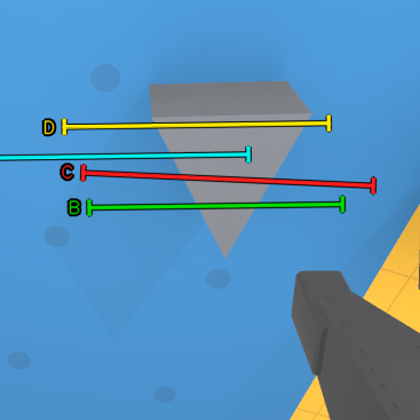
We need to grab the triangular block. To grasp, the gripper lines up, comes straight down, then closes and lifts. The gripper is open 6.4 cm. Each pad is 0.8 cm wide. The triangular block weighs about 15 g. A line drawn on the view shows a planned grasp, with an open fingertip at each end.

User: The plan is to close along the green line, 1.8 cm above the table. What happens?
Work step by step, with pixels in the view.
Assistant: Open fingertips: [89, 207] and [342, 204]
Way in: clear.
The fingers overlap it by 0.6 cm from their tips.
Width at the pads: 1.4 cm
Once gripped, the pads press on it about 25° from head-on.
Weight: about 15 g
Center of mass: [222, 146], 1.4 cm horizontally from the middle of where it's gripped
The pads can hold that.
Answer: It's held firmly, and lifts cleanly.
